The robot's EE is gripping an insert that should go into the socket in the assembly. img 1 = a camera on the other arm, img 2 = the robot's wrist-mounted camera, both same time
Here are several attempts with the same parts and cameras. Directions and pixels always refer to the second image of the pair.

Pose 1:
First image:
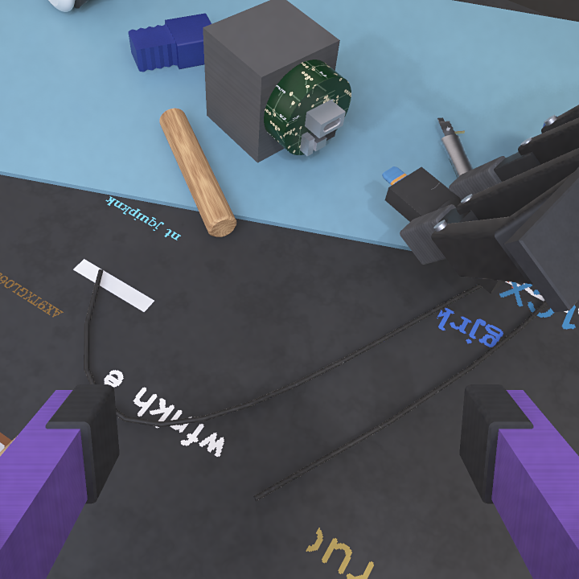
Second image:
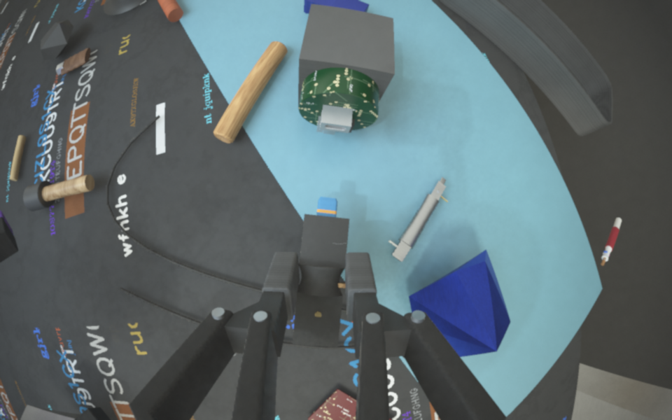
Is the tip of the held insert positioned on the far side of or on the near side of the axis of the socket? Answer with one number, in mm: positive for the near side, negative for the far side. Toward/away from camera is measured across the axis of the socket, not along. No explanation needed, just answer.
+0.4
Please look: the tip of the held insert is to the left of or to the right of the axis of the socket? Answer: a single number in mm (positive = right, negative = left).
+0.1
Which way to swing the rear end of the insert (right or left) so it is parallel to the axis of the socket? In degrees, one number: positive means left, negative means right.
0.0
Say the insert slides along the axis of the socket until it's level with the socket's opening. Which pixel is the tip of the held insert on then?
[335, 127]

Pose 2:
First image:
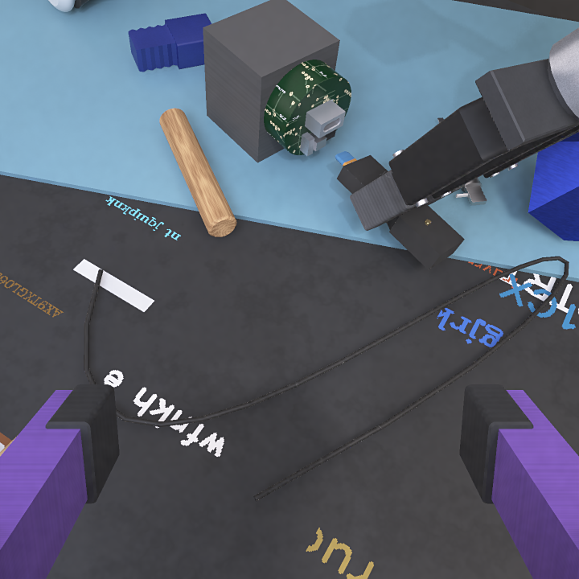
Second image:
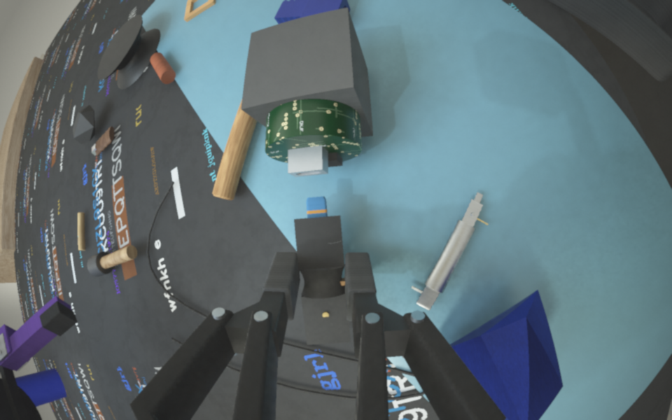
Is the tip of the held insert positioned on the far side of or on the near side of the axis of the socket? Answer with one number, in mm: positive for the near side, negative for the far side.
-10.8
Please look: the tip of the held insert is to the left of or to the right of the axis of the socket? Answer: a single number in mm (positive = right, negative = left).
+3.2
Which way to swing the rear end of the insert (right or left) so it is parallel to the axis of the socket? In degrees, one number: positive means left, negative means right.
+3.6
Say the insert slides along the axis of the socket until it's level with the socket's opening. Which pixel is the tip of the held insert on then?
[315, 178]

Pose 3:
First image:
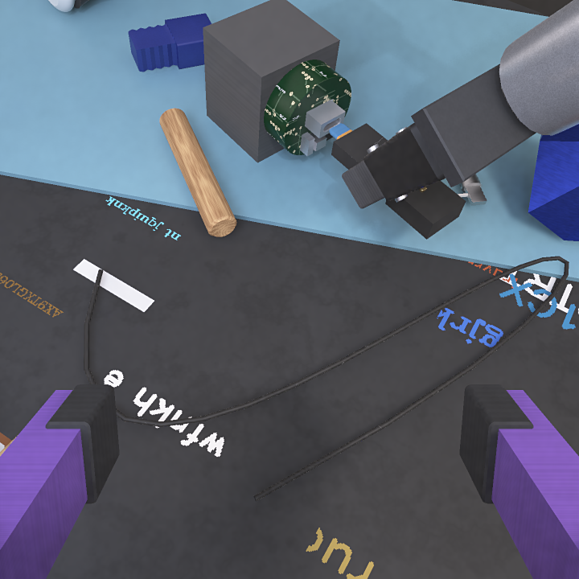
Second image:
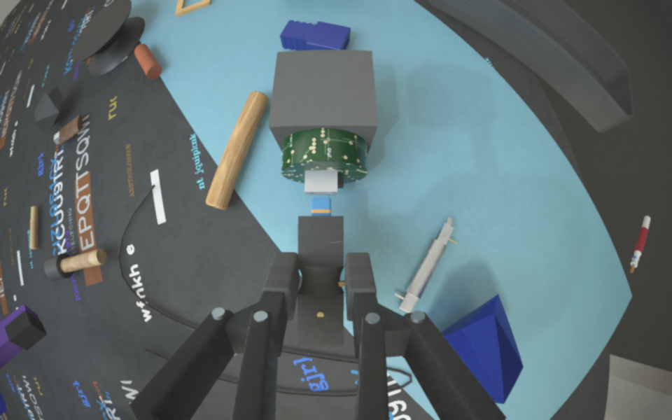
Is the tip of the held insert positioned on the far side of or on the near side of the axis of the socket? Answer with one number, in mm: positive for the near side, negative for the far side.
0.0
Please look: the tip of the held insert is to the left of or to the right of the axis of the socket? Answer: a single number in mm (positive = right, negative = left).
0.0
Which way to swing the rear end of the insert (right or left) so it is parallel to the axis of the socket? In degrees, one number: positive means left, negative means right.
0.0
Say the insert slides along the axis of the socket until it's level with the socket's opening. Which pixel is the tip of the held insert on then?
[321, 193]

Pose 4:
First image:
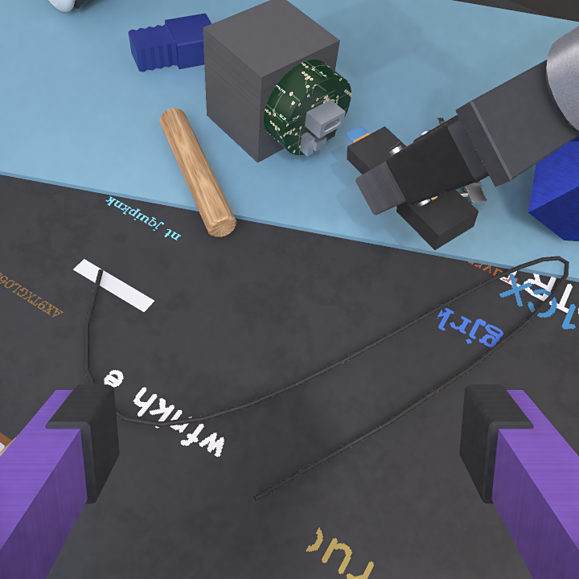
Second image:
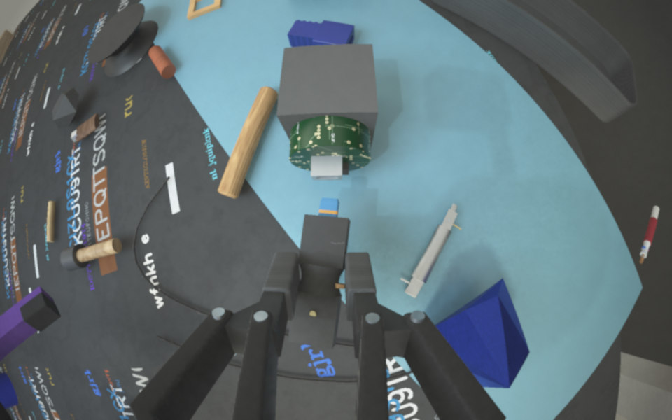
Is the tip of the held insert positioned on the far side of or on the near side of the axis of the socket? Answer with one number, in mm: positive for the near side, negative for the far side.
+4.1
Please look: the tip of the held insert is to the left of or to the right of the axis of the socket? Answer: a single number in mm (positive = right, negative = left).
+1.6
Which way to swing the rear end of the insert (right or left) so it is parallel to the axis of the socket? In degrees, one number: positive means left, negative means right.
-6.9
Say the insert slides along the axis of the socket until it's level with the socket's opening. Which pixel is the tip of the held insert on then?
[330, 175]

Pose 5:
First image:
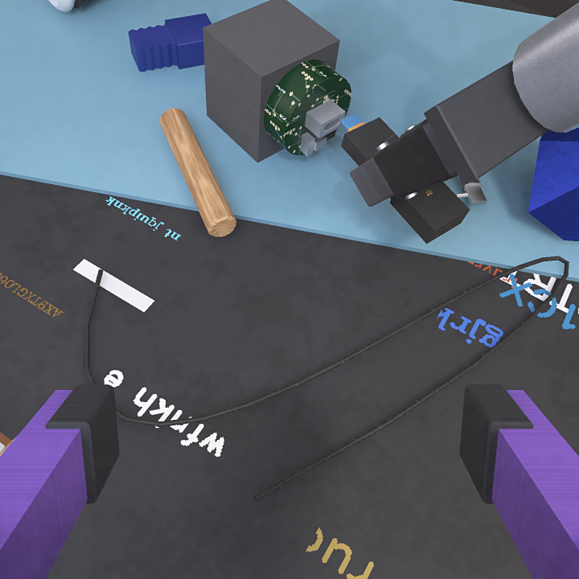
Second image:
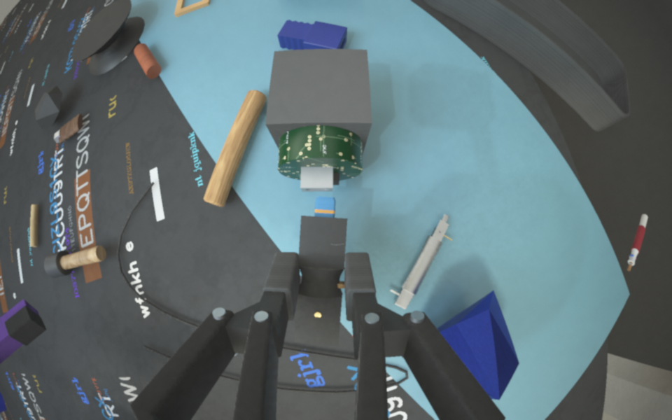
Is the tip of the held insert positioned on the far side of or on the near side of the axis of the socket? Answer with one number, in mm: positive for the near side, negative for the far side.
+5.4
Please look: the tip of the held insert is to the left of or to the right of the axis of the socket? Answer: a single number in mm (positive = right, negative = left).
+4.2
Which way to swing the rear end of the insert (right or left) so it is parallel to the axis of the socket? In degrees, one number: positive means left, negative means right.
-3.5
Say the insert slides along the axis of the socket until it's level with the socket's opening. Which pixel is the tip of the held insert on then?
[325, 187]
